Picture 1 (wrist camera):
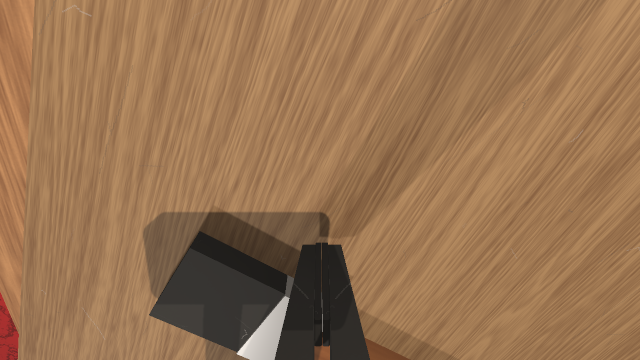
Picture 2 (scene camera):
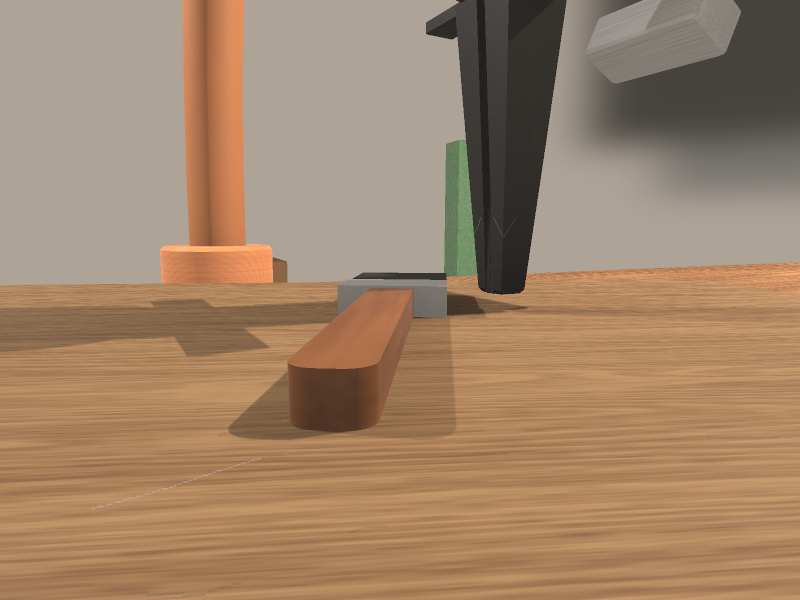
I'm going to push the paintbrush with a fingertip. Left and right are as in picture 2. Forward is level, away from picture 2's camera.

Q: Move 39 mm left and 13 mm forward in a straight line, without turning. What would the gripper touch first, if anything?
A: The paintbrush
